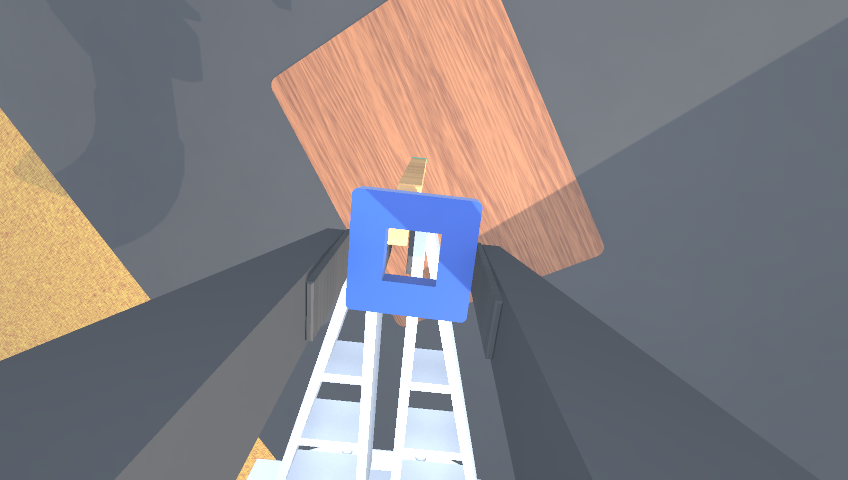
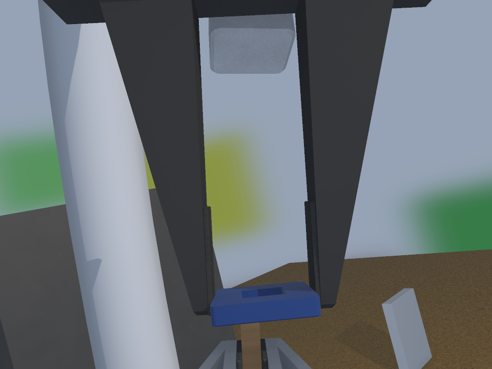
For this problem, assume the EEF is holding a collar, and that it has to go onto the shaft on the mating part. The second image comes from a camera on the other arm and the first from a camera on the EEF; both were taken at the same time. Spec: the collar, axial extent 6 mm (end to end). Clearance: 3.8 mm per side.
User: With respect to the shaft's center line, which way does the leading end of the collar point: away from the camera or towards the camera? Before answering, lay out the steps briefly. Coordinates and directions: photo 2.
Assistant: If it were straight, the collar would be seen about 74° from end-on
It's seen about 78° from end-on
Its rear end leans 78 - 74 = 4° away from the camera, so its leading end points towards the camera
So: Towards
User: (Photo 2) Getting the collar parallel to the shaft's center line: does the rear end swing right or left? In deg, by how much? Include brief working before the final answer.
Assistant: Leading end at (264,310)
10 mm back along its center line: (261,278)
If it were straight, that would be at (262,278)
The difference has a component of 1.4 px left
At about 3.1 px/mm, that's 1.4 / 3.1 = 0.5 mm
Its rear end leans asin(0.5 / 10) = 3° that way, so its leading end points right
So: 3 degrees right
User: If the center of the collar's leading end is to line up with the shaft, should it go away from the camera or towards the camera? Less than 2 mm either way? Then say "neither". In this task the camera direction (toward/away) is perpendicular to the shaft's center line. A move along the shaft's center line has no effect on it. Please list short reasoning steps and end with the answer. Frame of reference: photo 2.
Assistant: Photo 2: leading end at (264,310), shaft at (249,313)
Photo 1: leading end at (413,251), shaft at (396,234)
Let g be the gap along the axis, d the offset away from photo 2's camera, and s the offset to the right in photo 2
s ≈ 4.8 mm
In photo 2 it looks 0.7 mm out along the axis: 0.96 g + 0.28 d - 0.01 s = 0.7
In photo 1 it looks 3.0 mm out along the axis: 0.31 g - 0.93 d - 0.18 s = 3.0
Solving: g = 1.8 mm, d = -3.5 mm
So: Away
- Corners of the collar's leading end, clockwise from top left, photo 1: (357,185), (481,199), (464,314), (350,300)
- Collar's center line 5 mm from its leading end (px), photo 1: (411,257)
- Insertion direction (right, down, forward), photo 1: [0.02, -0.30, 0.95]
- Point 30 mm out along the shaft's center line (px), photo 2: (244,222)
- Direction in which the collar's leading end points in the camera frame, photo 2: [0.10, 0.99, -0.11]
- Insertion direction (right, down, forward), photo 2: [0.05, 1.00, -0.04]
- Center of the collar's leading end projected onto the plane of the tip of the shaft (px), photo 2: (264,315)
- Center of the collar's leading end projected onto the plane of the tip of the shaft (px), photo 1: (413,249)
